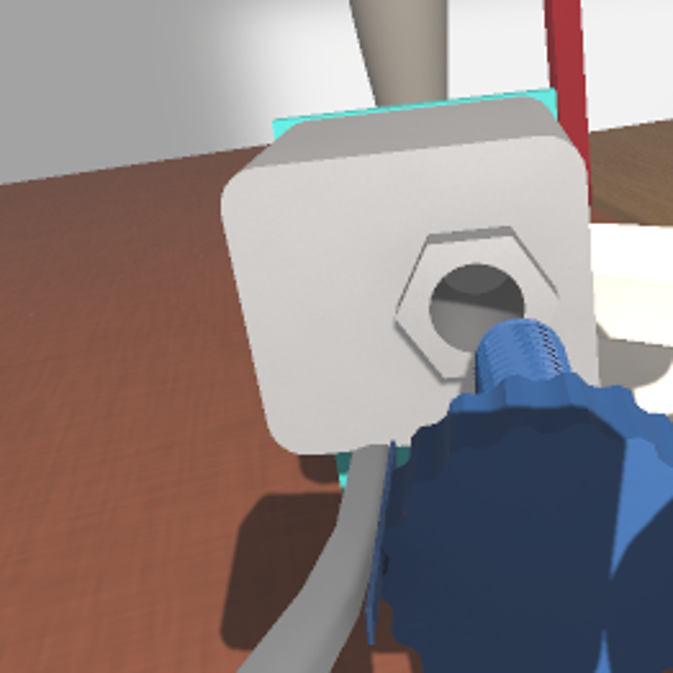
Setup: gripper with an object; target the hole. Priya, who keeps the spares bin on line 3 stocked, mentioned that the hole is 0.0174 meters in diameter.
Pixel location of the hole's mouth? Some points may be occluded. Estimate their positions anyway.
(477, 309)

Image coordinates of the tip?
(520, 358)

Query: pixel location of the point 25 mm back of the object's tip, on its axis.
(531, 429)

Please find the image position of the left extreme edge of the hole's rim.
(429, 314)

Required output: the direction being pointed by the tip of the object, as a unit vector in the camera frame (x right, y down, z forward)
[-0.01, -0.37, 0.93]

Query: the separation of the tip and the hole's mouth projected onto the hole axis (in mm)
11.3

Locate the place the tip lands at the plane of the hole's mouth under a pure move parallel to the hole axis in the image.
(516, 333)

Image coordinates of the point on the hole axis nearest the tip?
(478, 333)

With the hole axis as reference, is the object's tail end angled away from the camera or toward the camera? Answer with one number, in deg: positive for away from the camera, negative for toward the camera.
0

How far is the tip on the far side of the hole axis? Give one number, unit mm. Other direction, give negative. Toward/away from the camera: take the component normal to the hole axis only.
5.6

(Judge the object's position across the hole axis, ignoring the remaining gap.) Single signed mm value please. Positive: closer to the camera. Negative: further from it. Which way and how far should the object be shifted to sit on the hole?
5.6
